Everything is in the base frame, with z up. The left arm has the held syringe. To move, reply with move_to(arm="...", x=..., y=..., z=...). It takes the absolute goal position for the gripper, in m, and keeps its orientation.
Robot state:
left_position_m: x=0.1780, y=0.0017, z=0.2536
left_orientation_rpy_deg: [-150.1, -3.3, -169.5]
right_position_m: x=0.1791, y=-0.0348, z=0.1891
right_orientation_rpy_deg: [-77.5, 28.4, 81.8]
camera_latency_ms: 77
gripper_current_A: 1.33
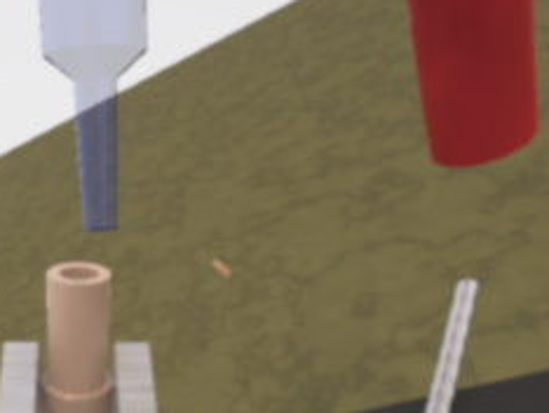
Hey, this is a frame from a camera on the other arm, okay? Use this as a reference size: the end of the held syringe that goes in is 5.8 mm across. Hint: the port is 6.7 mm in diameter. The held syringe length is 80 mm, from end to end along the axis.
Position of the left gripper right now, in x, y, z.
x=0.1780, y=0.0017, z=0.2536
